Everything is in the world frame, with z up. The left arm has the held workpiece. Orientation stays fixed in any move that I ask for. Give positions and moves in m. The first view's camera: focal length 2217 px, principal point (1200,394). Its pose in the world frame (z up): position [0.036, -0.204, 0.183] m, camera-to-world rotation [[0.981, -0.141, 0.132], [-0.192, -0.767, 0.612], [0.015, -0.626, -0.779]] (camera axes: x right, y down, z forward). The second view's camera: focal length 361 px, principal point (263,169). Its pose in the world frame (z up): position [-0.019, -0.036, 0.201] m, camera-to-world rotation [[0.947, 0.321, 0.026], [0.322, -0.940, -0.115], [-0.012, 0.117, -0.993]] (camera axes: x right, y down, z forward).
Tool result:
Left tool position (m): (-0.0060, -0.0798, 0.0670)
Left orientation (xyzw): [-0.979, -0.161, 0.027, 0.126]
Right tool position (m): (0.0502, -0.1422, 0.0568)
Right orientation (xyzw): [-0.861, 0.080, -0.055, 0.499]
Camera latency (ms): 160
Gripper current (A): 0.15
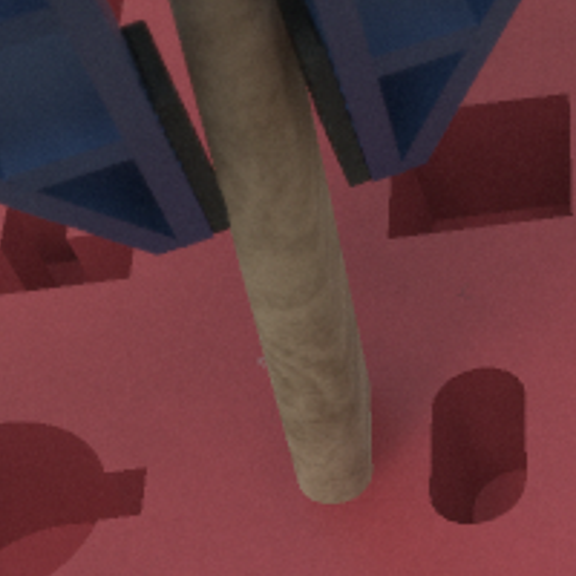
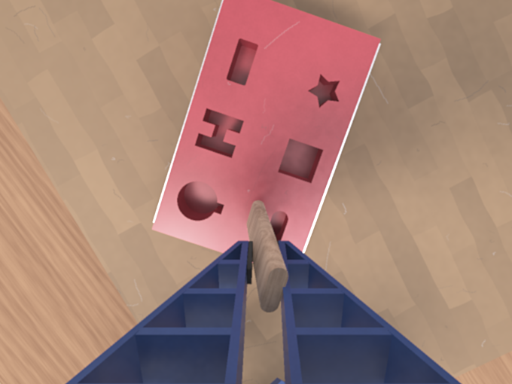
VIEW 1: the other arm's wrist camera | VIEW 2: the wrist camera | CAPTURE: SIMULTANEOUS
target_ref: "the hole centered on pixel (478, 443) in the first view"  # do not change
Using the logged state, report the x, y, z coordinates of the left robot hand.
(-0.0060, -0.0798, 0.0670)
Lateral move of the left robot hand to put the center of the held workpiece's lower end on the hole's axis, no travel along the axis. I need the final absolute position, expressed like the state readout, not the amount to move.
(0.0057, -0.0826, 0.0670)
